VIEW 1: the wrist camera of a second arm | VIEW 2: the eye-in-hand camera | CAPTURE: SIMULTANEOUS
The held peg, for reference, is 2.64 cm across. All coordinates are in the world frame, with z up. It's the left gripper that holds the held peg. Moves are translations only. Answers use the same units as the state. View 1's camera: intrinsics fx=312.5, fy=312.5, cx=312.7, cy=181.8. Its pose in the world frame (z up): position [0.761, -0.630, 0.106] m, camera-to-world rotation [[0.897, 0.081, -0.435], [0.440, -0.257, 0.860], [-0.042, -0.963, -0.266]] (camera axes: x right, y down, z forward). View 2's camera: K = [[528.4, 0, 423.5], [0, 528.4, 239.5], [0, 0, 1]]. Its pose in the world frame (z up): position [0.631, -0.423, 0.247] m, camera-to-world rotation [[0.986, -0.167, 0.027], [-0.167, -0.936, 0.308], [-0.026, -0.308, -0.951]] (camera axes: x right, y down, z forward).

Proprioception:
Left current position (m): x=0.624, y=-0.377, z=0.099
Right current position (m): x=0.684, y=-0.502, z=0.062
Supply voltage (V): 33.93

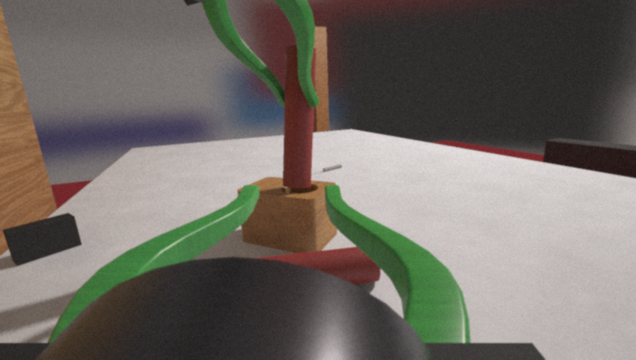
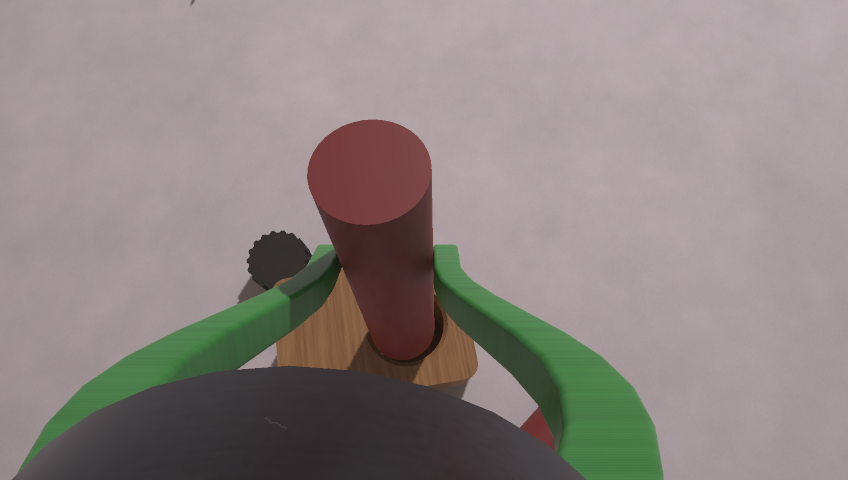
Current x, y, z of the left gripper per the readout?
x=0.624, y=-0.377, z=0.099

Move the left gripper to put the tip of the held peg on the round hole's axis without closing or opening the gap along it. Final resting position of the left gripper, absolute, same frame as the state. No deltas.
x=0.626, y=-0.375, z=0.099

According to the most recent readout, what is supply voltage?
33.93 V

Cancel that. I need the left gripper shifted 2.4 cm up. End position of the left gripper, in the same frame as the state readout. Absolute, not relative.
x=0.624, y=-0.377, z=0.123
